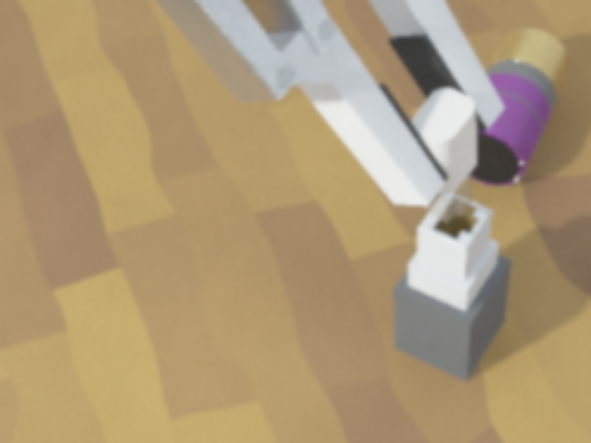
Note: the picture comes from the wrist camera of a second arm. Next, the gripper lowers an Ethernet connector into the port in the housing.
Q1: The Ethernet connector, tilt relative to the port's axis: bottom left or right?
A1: right

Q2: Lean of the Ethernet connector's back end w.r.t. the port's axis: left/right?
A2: left

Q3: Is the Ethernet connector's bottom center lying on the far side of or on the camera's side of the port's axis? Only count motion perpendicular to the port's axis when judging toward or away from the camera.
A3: camera's side

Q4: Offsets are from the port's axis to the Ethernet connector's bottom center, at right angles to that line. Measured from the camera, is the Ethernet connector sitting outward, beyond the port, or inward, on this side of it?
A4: Inward

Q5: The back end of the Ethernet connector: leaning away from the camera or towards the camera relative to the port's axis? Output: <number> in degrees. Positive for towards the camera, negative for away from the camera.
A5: 5

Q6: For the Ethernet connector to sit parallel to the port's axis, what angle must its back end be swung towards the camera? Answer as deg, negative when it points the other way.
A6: -5

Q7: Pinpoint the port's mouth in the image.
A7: (455, 218)

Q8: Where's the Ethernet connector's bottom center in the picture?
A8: (449, 202)

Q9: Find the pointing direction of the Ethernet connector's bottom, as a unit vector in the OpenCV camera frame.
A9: [0.08, 0.45, 0.89]

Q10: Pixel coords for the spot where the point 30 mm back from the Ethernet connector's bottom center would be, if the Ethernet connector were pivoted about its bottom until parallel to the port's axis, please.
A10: (452, 123)

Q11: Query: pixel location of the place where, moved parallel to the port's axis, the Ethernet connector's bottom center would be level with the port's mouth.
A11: (448, 229)
